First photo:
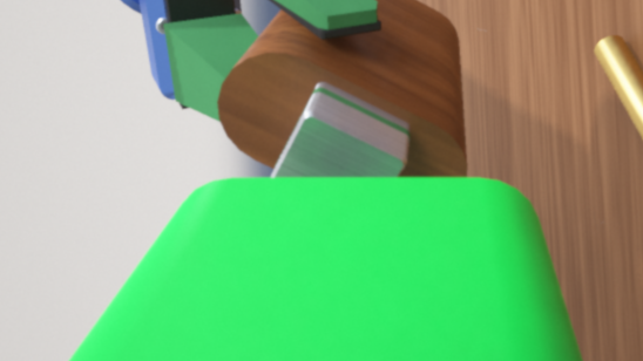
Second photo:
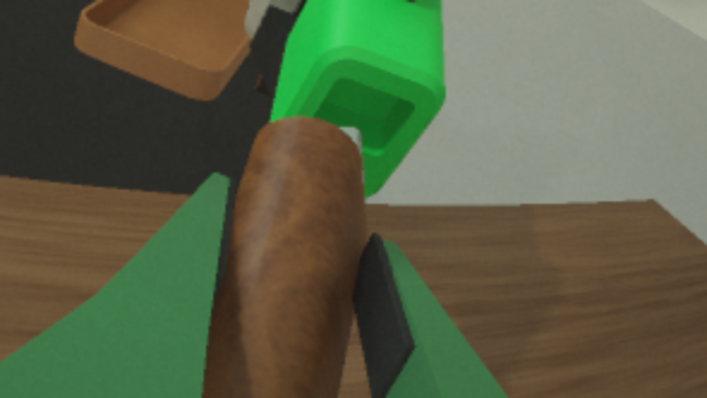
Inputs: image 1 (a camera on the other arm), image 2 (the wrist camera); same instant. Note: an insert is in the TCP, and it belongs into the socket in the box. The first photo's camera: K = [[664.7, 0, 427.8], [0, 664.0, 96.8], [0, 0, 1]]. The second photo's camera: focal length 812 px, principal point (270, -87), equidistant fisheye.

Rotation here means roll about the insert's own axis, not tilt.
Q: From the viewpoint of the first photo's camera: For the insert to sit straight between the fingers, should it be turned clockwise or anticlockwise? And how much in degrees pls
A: 28.0° anticlockwise
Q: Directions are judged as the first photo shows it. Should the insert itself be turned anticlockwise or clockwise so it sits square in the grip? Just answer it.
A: Anticlockwise
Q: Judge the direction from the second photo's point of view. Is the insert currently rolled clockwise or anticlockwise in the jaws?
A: Anticlockwise
